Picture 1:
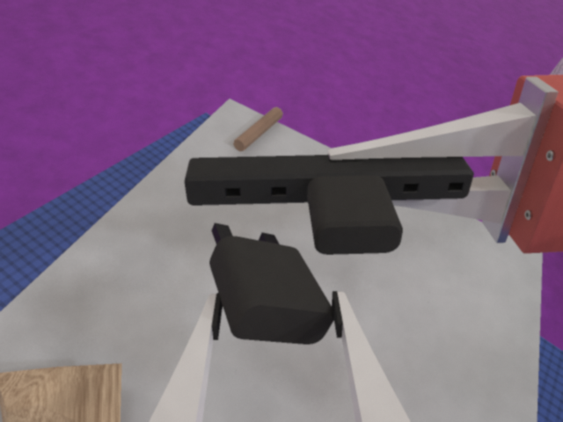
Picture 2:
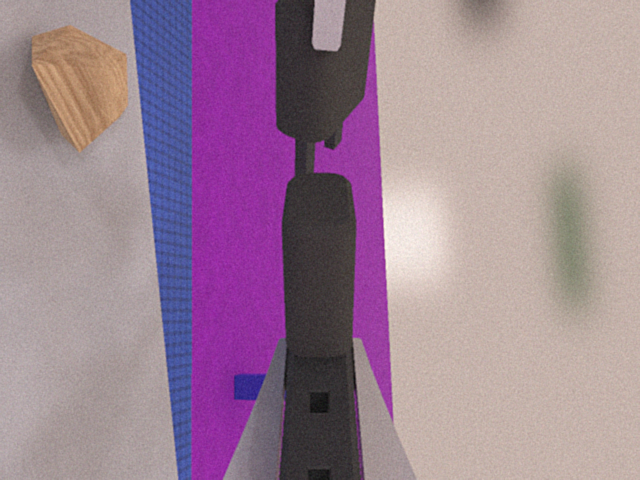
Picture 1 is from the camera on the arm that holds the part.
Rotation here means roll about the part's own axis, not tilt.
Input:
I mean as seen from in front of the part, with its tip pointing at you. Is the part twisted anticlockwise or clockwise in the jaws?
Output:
anticlockwise
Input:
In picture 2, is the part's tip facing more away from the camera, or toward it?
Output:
away
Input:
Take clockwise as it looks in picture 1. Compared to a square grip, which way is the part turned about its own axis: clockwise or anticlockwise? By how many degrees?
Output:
25° clockwise
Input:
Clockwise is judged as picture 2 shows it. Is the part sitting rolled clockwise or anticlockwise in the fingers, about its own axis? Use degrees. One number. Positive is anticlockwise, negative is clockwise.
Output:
-25
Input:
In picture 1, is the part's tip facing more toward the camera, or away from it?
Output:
away
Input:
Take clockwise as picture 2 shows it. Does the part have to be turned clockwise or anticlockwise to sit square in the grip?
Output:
anticlockwise
